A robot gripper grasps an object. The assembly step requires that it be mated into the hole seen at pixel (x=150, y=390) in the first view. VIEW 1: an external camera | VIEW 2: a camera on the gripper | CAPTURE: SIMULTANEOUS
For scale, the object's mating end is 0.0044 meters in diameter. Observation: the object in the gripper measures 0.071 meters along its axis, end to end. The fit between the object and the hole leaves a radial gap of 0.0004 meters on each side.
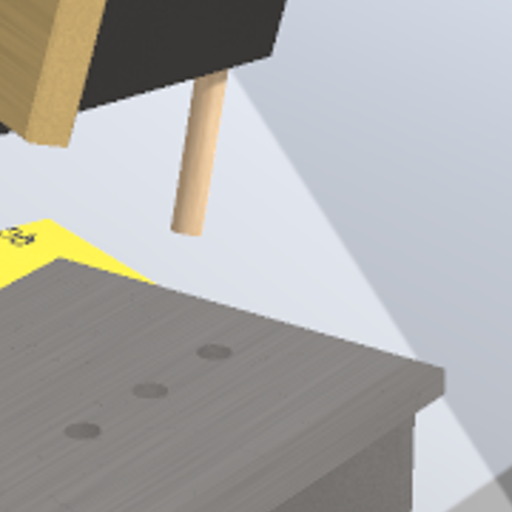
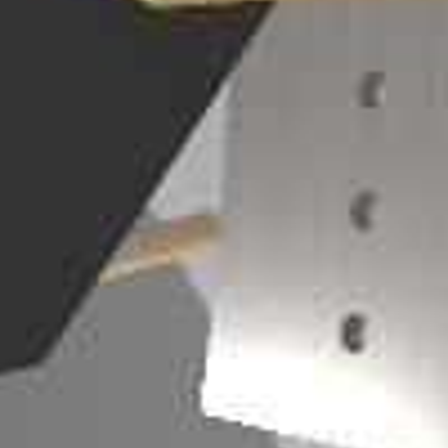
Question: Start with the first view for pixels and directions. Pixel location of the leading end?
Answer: (186, 232)

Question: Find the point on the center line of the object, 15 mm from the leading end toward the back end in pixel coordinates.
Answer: (203, 124)

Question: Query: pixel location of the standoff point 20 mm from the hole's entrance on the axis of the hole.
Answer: (149, 258)

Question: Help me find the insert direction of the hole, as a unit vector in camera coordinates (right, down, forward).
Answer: [0.01, 0.90, 0.44]

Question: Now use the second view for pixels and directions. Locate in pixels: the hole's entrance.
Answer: (364, 210)

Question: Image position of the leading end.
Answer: (210, 229)

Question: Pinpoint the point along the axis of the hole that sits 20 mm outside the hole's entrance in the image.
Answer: (246, 190)

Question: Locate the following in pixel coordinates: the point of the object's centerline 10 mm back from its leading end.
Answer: (142, 247)

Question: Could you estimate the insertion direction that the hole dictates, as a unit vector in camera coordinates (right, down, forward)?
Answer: [0.90, 0.04, 0.44]

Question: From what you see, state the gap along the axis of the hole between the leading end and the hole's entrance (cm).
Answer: 2.28

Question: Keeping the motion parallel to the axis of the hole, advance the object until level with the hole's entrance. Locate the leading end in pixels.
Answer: (346, 248)

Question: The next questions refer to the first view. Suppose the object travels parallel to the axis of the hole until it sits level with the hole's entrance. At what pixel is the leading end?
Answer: (186, 383)

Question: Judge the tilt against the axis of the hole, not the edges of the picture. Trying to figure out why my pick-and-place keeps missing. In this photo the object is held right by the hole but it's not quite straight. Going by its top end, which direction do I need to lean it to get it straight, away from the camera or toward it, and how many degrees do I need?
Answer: Toward the camera, 15°

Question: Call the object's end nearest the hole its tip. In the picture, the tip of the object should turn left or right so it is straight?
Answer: right

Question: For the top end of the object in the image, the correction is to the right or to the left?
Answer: left

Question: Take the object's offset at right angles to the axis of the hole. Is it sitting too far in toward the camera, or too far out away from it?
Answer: Too far out away from it

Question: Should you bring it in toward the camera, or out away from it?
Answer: In toward the camera
